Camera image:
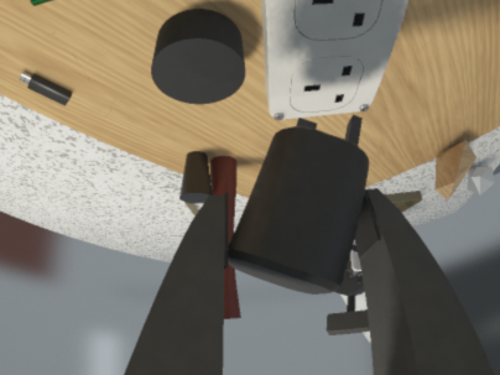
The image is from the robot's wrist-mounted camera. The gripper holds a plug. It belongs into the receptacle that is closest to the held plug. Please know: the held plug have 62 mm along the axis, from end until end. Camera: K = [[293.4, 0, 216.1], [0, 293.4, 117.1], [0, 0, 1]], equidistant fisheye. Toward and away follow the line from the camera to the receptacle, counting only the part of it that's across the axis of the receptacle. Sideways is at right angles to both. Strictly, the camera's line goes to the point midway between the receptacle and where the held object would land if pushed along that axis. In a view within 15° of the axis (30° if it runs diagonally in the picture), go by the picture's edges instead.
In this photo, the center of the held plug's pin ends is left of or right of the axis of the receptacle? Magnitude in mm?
left, 5.8 mm

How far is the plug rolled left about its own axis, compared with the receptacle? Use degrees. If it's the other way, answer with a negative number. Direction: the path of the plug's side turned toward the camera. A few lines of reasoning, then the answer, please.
Across its tip, its midline runs from (298, 119) to (350, 136)
Matched to the receptacle, that would run from (297, 121) to (351, 135)
So it's rolled about 7° right
Answer: -7

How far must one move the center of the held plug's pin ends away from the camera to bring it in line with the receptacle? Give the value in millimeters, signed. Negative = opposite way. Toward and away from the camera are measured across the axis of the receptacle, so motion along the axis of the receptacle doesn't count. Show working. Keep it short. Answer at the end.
Tip at (324, 128), receptacle at (325, 86)
Gap along the axis ≈ 33.5 mm
Pushed straight in, it lands at (308, 68)
Its miss has a component of 22.7 px toward the camera
Scale that way ≈ 1.3 px/mm
Offset = 22.7 / 1.3 = 17.5 mm
Answer: 17.5
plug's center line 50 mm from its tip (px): (288, 246)
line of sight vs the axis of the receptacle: 52°
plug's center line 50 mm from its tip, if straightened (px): (348, 251)
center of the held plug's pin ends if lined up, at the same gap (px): (342, 143)
